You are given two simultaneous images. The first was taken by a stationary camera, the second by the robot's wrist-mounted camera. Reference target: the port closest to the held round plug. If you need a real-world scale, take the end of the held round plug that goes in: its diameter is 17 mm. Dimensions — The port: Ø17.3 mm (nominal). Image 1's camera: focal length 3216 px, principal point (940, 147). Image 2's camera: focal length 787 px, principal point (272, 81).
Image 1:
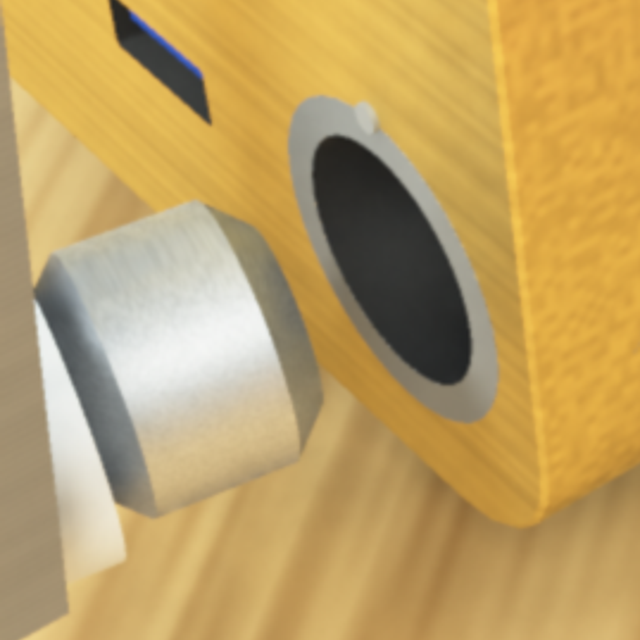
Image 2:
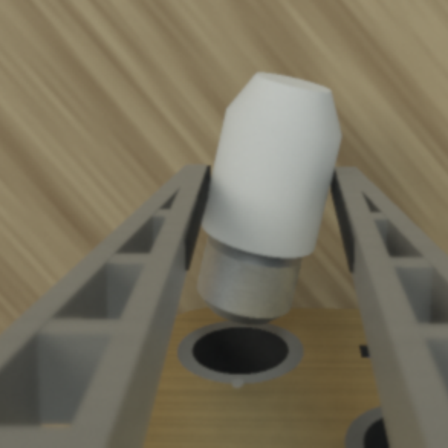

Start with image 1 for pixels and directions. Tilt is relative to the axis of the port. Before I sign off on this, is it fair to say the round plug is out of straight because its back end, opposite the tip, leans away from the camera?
Yes

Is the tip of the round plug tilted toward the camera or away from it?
toward

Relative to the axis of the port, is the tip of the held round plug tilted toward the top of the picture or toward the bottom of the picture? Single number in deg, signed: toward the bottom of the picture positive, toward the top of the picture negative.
7

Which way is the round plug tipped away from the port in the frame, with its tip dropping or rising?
dropping
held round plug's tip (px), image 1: (284, 316)
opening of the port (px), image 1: (390, 261)
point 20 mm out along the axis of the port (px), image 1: (105, 411)
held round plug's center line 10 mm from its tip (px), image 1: (126, 377)
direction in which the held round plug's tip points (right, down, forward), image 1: [0.87, -0.34, 0.36]
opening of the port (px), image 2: (240, 349)
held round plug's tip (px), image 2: (240, 308)
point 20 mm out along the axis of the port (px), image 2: (241, 242)
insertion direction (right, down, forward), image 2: [-0.01, 0.99, 0.16]
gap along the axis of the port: 7.7 mm
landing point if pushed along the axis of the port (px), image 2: (240, 349)
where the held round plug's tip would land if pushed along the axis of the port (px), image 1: (390, 260)
